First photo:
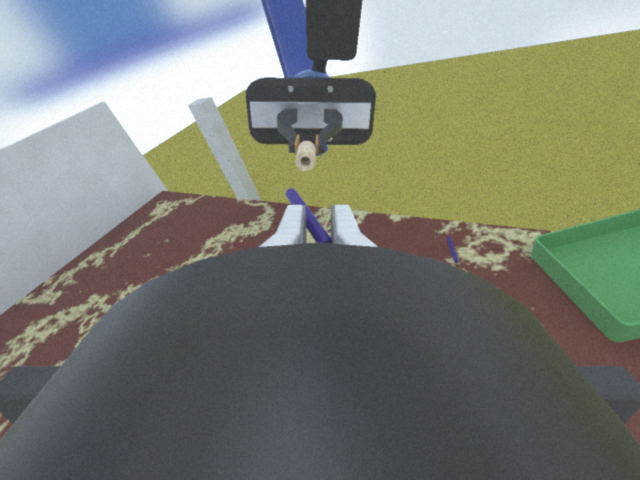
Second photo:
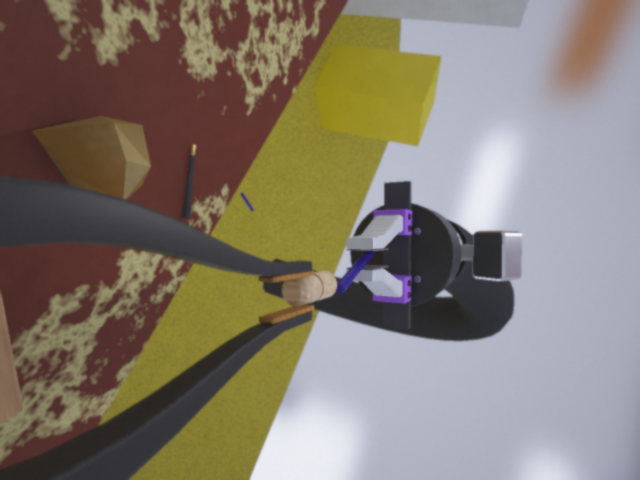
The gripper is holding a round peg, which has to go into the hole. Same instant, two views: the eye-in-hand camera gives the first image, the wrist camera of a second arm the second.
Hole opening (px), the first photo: [305, 161]
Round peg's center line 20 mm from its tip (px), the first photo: [304, 212]
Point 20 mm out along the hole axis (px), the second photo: [345, 279]

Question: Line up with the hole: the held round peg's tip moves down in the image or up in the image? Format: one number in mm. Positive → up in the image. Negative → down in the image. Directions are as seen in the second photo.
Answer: 4

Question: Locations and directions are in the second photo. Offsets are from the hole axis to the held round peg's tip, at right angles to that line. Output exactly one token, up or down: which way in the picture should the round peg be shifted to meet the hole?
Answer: up
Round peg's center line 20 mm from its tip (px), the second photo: [353, 271]
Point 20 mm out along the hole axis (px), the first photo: [303, 174]
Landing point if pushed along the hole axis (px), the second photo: [310, 297]

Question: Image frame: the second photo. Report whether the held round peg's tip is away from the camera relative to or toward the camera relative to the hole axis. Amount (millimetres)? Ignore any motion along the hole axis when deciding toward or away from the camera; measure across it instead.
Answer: Away, 8 mm
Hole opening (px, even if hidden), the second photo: [324, 284]
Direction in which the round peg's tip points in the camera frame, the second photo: [-0.44, 0.34, -0.83]
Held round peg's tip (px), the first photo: [290, 193]
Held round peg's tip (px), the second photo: [338, 289]
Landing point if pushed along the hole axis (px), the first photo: [294, 173]

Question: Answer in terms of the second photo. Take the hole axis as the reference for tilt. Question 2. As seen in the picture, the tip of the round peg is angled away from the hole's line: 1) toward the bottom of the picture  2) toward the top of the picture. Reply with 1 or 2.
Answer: 1

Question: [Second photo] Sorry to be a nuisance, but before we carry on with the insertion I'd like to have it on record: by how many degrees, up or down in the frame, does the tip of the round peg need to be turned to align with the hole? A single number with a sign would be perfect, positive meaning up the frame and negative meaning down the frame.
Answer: +19°

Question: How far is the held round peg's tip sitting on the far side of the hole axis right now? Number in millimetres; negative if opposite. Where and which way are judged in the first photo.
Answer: 8

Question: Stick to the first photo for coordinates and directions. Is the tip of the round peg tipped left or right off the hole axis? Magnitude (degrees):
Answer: Left, 20°

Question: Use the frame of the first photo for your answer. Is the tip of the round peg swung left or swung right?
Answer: It's swung left.
